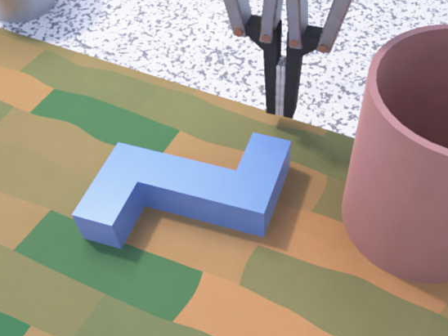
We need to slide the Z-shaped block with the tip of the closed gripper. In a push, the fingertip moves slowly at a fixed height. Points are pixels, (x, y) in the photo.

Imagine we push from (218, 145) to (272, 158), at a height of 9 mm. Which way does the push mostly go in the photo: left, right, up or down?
right

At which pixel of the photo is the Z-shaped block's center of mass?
(189, 188)

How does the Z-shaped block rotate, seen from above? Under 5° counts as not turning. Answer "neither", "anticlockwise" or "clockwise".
clockwise
